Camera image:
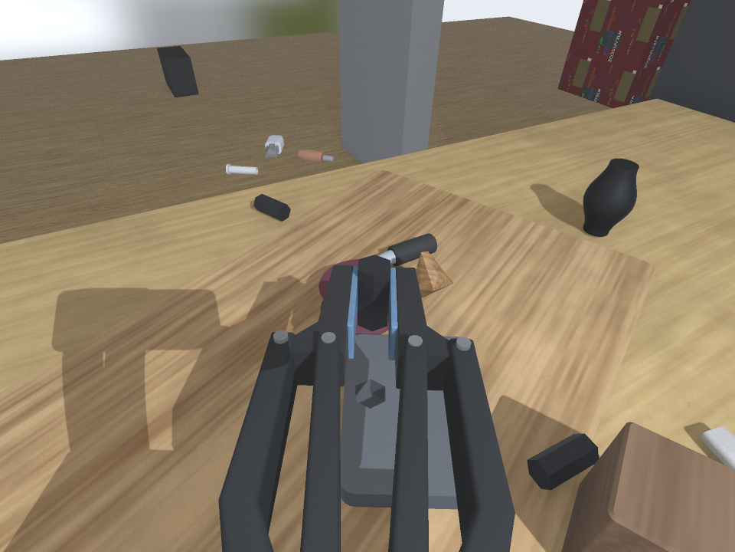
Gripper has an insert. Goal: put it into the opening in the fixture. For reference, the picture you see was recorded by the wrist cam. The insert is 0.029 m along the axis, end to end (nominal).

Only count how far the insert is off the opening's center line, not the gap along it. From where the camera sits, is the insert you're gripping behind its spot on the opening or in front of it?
Behind
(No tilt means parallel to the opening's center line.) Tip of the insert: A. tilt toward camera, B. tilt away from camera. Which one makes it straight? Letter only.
B
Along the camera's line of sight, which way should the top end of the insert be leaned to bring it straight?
Toward the camera
